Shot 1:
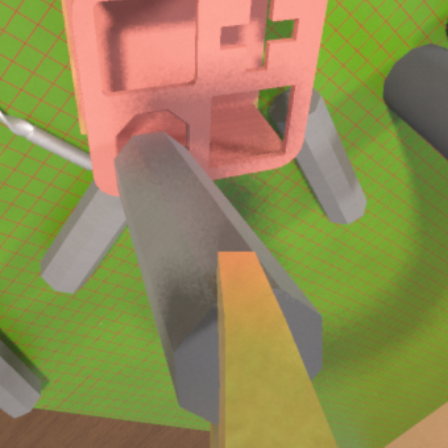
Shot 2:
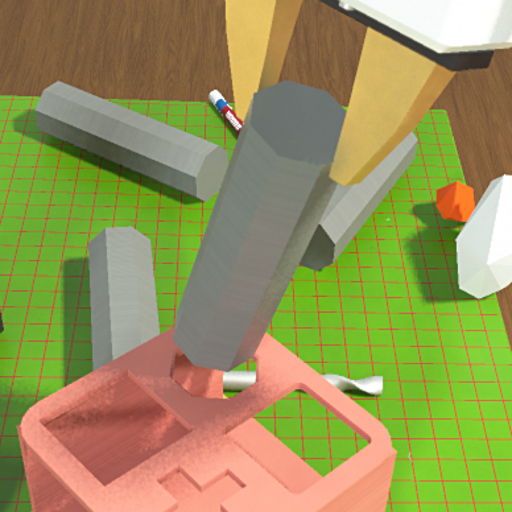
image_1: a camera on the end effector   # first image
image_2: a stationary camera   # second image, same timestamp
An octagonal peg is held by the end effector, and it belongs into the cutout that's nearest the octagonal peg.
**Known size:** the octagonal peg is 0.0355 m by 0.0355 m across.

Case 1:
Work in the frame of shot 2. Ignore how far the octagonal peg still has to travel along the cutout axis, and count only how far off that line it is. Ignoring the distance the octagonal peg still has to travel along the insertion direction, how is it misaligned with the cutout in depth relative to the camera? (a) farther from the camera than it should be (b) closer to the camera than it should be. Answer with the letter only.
a
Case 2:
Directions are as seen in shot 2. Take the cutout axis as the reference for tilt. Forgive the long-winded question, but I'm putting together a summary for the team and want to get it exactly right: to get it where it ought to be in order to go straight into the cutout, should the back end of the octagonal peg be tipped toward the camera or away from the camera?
Away
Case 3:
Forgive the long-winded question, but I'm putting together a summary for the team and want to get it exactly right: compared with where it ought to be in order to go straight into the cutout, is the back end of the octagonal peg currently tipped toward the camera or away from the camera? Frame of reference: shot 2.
Toward
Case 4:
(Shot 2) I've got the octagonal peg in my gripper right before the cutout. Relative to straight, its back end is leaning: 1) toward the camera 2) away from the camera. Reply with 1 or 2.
1
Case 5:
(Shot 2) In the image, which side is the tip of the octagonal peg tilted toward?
Left
